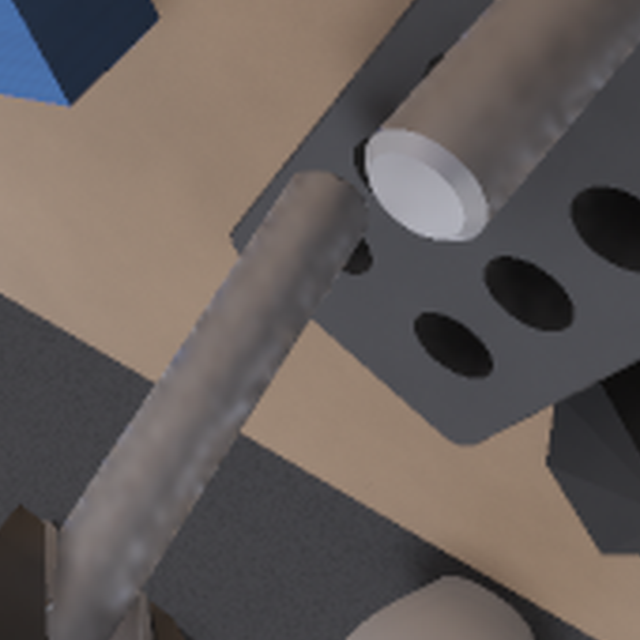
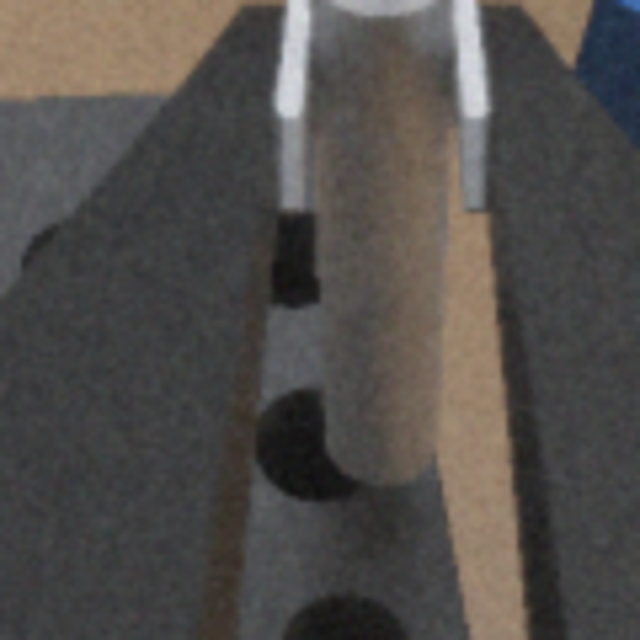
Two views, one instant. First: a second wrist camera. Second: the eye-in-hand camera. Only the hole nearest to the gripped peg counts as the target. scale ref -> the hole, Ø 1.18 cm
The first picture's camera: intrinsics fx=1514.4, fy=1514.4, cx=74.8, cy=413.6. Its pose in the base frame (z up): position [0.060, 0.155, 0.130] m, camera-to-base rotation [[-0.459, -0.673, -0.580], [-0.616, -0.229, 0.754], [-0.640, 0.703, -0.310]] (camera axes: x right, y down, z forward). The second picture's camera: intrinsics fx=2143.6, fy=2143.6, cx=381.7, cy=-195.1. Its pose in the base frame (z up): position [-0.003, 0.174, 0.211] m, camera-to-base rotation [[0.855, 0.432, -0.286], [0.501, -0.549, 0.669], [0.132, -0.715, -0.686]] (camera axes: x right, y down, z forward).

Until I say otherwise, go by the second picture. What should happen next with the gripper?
Swing the gripped peg's back end 7 deg right and 4 deg away from the camera, pivoting on its tip. Shift the gripped peg 5.6 mm left and 3.9 mm away from the camera. Then slide it straight in.
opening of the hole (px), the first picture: [395, 177]
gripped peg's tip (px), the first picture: [334, 195]
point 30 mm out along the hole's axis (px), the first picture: [237, 357]
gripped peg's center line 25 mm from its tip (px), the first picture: [221, 371]
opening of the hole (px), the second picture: [316, 443]
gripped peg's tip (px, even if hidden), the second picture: [382, 438]
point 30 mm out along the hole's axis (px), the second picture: [356, 258]
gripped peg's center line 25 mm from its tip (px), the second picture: [382, 286]
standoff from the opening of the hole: 10.4 mm
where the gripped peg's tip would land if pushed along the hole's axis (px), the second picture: [367, 496]
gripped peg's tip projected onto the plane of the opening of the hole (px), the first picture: [388, 134]
